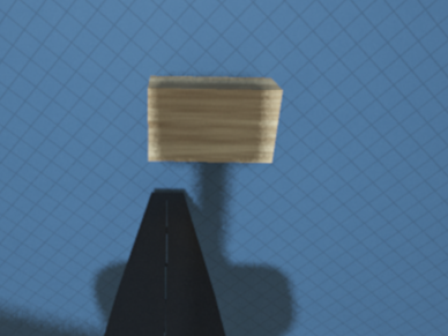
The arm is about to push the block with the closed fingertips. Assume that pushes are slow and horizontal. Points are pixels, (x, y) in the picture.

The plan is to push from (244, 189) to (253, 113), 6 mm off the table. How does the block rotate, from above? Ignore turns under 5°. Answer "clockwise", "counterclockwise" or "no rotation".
counterclockwise
